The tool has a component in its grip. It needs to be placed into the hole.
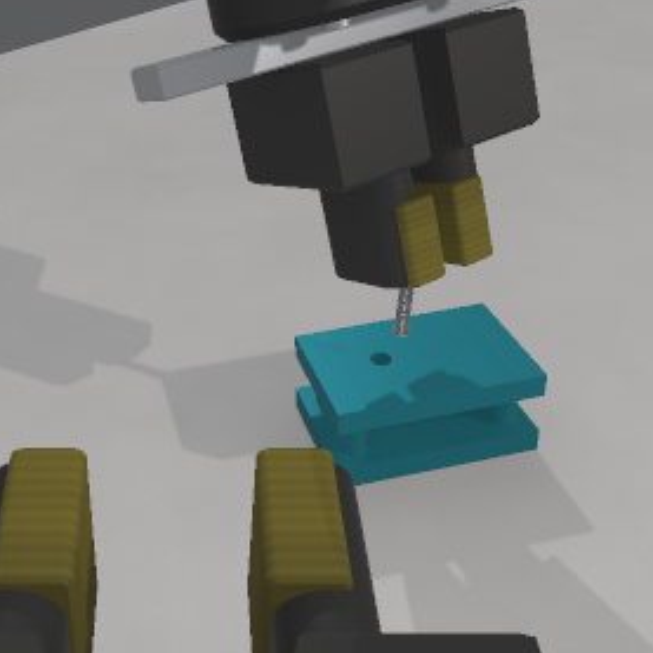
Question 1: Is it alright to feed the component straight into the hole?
No. Tilt the component's top 4° left and 10° closer to the camera, pivoting on its tip. Move the component 3.8 mm left and 0.8 mm farther from the camera. Then slide it straight in.
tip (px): (400, 333)
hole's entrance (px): (380, 358)
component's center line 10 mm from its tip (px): (406, 289)
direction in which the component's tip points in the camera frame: [-0.04, 0.94, 0.35]
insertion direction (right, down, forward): [0.07, 0.87, 0.48]
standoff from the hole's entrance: 7.3 mm
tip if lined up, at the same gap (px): (381, 330)
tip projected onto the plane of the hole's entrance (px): (399, 362)
